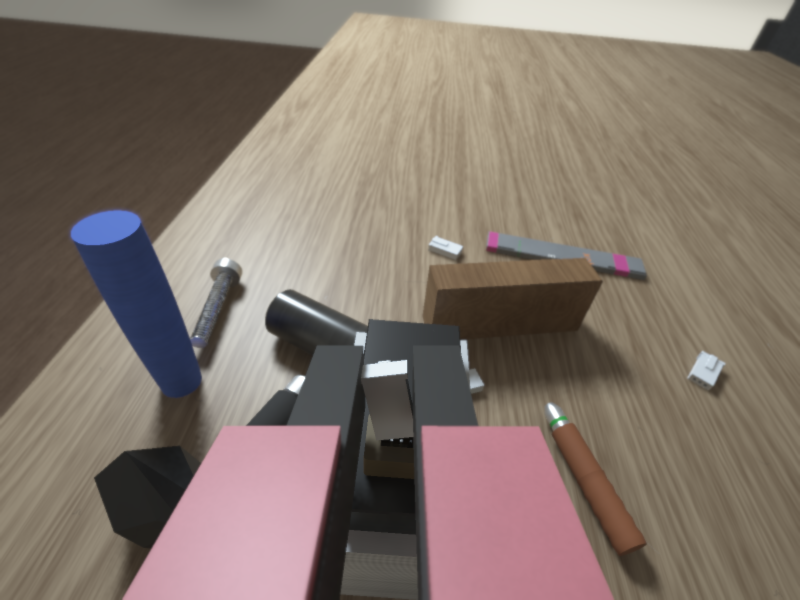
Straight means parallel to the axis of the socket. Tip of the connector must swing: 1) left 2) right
1
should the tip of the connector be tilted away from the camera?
yes
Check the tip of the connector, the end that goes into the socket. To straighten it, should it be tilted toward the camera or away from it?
Away from it
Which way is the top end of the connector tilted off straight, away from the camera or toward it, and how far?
Away from the camera, 15 degrees
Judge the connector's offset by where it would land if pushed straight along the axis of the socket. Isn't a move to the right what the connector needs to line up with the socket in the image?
Yes
